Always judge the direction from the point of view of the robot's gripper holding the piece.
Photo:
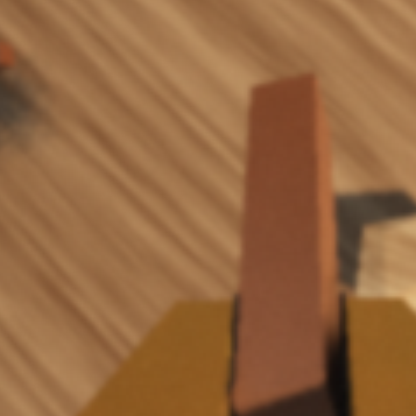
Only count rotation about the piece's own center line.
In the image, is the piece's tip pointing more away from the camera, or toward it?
Away
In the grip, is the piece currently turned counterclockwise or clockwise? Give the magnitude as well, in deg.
Counterclockwise, 13°
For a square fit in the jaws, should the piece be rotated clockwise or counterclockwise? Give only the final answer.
Clockwise
